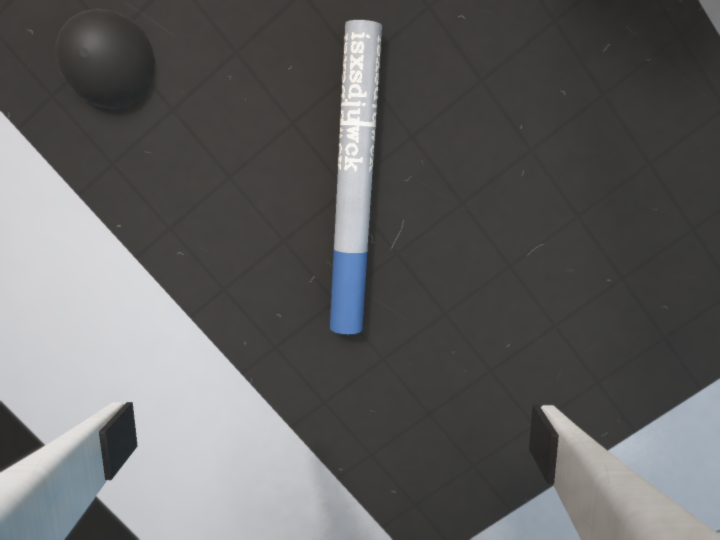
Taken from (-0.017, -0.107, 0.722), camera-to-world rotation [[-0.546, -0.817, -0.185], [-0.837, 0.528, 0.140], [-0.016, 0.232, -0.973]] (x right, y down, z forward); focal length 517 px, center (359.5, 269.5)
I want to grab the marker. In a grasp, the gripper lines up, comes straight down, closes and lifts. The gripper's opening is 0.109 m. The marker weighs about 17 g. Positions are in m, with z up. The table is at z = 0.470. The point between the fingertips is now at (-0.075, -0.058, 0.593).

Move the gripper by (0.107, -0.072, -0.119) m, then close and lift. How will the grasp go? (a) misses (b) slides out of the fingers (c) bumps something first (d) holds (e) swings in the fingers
d

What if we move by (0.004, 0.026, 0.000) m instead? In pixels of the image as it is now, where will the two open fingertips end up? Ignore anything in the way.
(55, 456) and (441, 460)

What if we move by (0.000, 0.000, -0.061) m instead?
(203, 343) and (482, 344)

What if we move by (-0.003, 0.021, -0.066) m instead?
(170, 369) and (438, 370)

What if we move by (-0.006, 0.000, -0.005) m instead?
(155, 429) and (534, 432)
